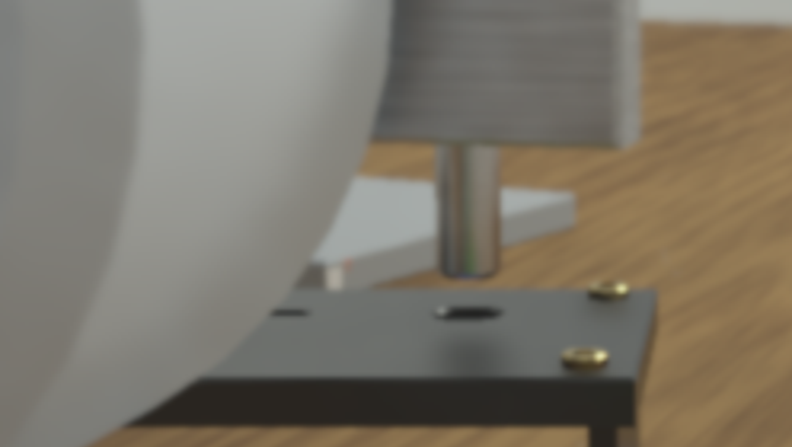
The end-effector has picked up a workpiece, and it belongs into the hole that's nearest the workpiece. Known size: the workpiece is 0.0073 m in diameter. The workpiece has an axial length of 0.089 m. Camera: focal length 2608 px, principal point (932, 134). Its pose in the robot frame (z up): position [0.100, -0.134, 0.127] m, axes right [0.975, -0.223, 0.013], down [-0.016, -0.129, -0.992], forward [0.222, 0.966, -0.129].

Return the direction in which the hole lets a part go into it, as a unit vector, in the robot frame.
[0.00, 0.00, -1.00]
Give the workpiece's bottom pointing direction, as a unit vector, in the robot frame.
[0.00, 0.00, -1.00]
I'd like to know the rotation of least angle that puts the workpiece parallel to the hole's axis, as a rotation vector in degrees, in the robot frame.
[0, 0, 0]
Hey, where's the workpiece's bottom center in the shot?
(469, 275)
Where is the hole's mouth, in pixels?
(467, 313)
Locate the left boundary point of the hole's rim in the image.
(433, 314)
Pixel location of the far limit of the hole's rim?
(467, 306)
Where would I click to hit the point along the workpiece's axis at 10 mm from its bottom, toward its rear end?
(468, 186)
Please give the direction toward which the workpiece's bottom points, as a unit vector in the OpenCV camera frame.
[-0.01, 0.99, 0.13]
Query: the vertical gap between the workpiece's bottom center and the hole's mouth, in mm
4.2
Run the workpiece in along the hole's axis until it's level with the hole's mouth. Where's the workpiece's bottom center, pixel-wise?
(469, 312)
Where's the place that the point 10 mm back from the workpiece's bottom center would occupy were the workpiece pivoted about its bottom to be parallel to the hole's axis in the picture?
(468, 186)
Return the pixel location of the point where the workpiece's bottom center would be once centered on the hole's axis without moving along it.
(467, 276)
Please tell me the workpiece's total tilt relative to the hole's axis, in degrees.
0.0
